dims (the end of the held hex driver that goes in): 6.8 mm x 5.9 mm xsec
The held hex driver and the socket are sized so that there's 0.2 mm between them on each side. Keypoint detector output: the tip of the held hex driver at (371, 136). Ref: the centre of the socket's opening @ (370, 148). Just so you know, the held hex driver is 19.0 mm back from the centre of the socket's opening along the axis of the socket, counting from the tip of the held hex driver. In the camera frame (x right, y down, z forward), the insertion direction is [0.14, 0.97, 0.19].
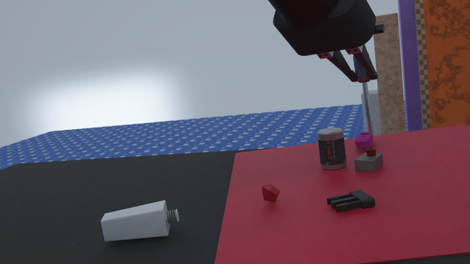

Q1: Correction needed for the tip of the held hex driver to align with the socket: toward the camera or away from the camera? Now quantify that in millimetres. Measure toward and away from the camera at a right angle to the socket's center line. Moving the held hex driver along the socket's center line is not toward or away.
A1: Hard to tell from this view: probably between 4.0 mm toward and 19.0 mm away. A closer look or another angle would help.
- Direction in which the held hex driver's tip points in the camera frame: [0.18, 0.97, 0.16]
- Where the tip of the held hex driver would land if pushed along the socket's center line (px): (372, 149)
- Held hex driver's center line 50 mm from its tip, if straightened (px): (368, 100)
